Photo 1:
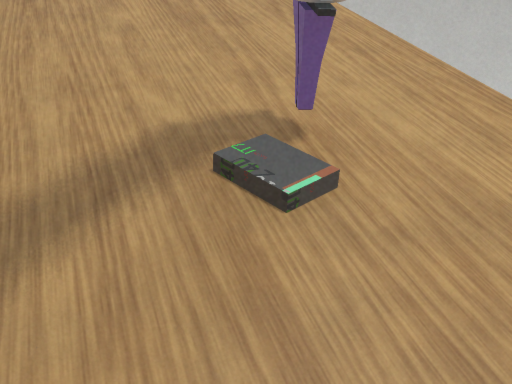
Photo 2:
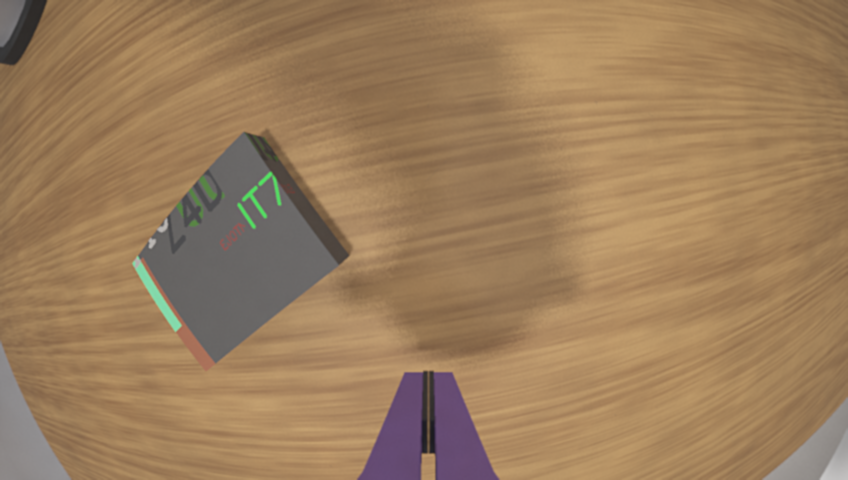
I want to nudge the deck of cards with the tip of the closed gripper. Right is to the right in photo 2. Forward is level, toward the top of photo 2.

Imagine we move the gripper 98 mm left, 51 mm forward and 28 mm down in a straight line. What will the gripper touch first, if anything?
The deck of cards
